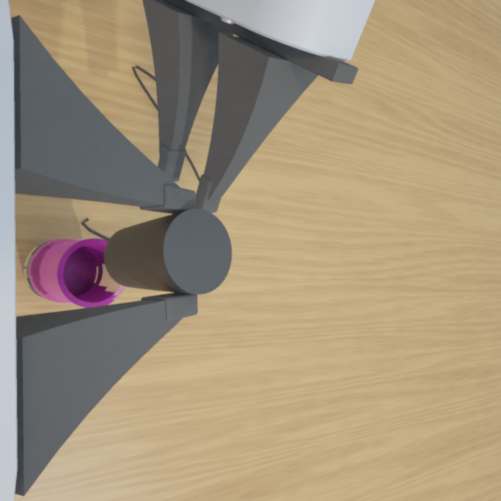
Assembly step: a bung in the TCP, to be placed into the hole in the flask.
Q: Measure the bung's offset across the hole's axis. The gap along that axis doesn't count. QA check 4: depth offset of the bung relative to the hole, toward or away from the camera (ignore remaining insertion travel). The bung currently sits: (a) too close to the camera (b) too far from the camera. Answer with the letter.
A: b

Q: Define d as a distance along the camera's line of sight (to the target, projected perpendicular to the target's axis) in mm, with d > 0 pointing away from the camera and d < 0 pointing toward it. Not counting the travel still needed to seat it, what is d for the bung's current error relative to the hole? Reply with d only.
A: 5

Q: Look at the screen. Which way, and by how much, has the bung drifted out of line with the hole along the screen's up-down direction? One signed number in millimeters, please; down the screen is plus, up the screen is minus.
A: -7 mm

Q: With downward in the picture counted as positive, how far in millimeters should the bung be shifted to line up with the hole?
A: +7 mm

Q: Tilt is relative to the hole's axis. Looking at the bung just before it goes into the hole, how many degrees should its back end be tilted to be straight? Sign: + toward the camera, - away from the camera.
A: +10°

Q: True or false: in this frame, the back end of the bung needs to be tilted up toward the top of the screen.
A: False
